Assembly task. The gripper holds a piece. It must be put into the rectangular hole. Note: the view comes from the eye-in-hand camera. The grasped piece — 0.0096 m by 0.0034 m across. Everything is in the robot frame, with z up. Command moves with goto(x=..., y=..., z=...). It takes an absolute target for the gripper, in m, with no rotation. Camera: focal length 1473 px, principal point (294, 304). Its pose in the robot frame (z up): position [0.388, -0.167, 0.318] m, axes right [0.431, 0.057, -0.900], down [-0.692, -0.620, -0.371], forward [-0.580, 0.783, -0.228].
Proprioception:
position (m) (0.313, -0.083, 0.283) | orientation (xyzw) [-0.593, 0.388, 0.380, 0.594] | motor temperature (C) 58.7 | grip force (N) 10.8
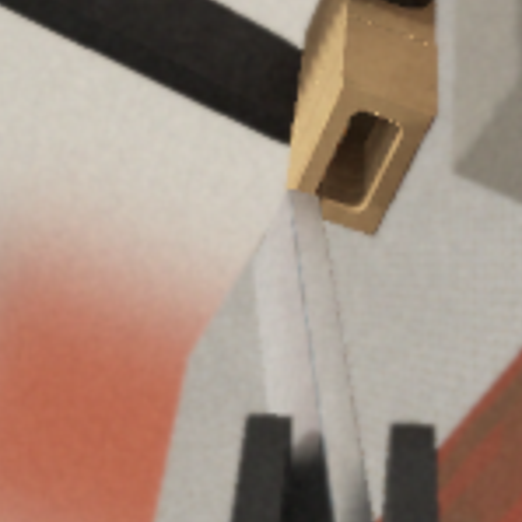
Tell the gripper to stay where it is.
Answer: goto(x=0.313, y=-0.083, z=0.283)
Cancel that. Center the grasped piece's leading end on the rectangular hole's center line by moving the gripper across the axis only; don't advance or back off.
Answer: goto(x=0.318, y=-0.083, z=0.278)
